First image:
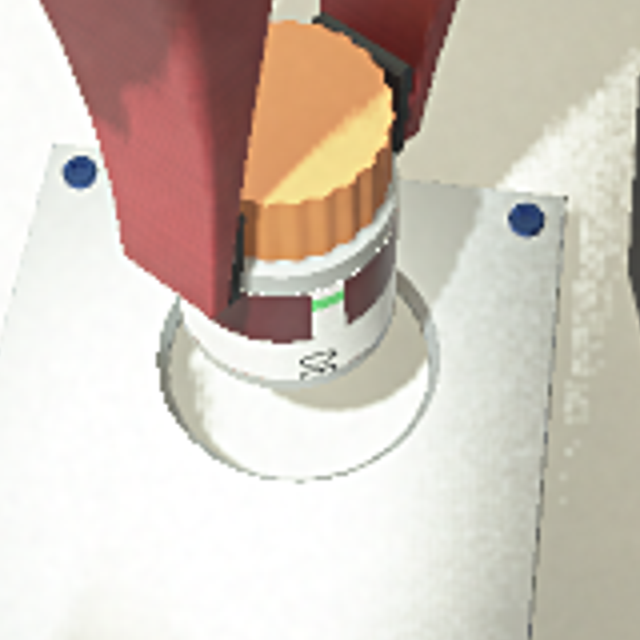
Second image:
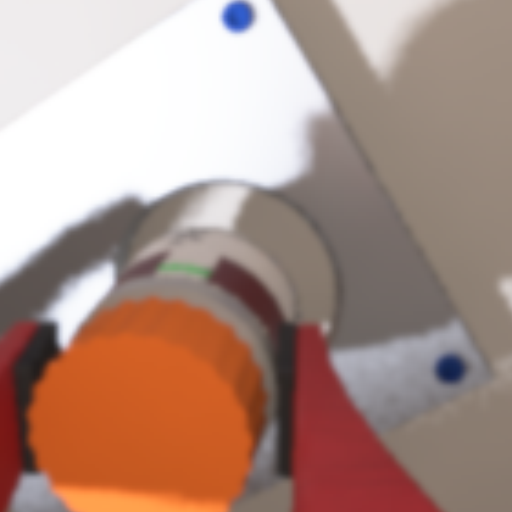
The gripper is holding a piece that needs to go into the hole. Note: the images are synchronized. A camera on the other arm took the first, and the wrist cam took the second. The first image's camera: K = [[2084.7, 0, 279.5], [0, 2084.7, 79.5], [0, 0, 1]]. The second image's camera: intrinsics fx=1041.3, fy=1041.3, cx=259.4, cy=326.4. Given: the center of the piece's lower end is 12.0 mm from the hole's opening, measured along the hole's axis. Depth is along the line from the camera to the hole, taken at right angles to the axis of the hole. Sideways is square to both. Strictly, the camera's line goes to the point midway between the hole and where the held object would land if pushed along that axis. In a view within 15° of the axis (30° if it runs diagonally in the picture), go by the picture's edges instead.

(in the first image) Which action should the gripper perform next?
It's lined up and straight, so guide it straight in.
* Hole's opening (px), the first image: [298, 354]
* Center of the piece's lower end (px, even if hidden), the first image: [288, 302]
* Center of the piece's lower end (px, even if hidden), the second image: [211, 311]
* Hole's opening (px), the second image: [226, 293]
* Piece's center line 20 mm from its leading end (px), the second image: [182, 362]
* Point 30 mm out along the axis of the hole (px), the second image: [186, 365]
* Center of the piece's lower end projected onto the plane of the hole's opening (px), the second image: [226, 285]
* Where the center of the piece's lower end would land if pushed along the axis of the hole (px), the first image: [291, 348]

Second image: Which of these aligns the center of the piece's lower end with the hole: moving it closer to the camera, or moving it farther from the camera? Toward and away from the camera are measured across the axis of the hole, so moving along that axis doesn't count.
Farther
